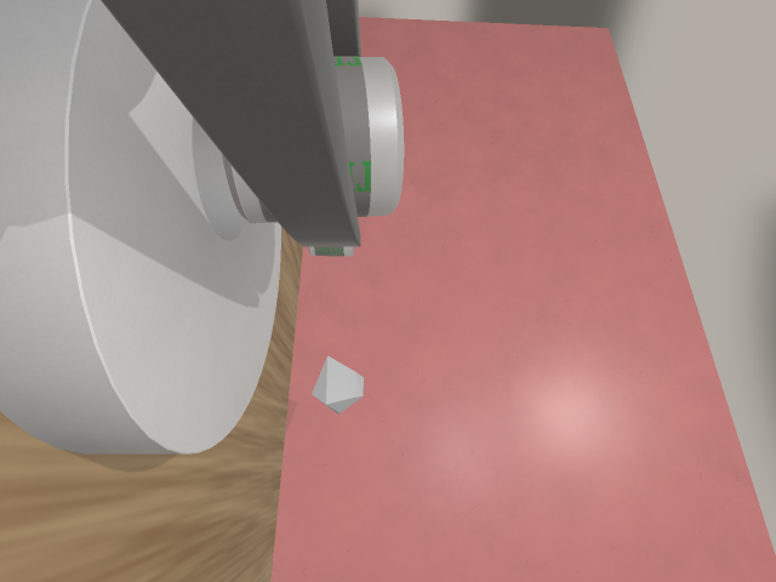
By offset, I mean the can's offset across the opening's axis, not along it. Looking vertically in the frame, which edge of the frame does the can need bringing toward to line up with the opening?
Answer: The bottom edge

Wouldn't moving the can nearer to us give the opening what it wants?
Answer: No

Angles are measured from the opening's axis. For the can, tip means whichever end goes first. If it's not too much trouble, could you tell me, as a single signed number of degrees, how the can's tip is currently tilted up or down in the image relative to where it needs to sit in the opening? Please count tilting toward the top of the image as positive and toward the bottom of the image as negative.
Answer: -4°

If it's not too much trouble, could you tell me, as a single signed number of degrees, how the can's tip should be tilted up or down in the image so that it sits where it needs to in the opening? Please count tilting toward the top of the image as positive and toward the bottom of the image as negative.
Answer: +4°

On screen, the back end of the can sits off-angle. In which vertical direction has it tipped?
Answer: Up

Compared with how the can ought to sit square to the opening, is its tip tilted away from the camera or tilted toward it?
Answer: Toward it

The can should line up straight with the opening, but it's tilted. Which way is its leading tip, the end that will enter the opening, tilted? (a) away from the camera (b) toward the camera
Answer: b
